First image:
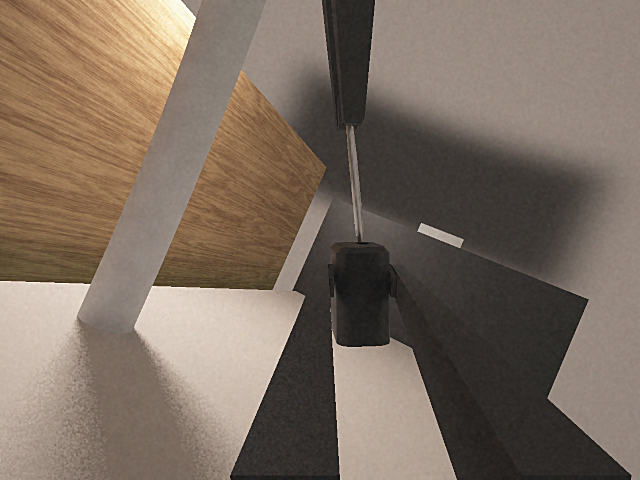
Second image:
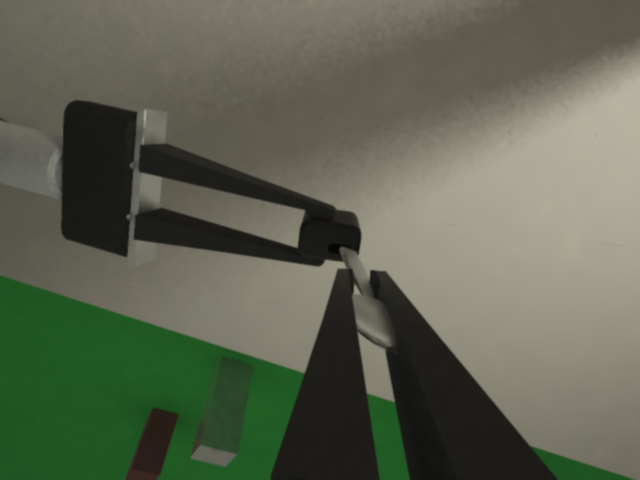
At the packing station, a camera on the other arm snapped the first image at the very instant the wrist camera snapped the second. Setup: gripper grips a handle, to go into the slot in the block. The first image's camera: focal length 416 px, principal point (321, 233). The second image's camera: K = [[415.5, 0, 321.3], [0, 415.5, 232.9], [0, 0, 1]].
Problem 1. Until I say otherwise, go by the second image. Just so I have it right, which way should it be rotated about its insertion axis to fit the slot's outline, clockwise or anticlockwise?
Anticlockwise
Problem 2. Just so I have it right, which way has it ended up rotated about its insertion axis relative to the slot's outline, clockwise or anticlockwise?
Clockwise
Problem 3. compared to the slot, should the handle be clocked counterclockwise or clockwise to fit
counterclockwise
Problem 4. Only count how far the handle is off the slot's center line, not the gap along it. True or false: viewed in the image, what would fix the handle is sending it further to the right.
False
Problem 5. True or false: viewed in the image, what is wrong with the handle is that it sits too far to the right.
True
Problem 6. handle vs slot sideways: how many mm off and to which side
5 mm, right
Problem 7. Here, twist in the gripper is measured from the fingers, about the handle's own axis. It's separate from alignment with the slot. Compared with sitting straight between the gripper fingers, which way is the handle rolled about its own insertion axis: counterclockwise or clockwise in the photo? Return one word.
clockwise
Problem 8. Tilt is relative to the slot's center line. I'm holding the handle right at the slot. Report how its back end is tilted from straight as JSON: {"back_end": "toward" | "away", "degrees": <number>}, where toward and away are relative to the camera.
{"back_end": "toward", "degrees": 4}
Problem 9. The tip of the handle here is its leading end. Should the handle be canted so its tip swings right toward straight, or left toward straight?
Right
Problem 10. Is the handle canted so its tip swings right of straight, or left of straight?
Left
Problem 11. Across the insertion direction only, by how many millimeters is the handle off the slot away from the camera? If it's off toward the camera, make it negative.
+1 mm
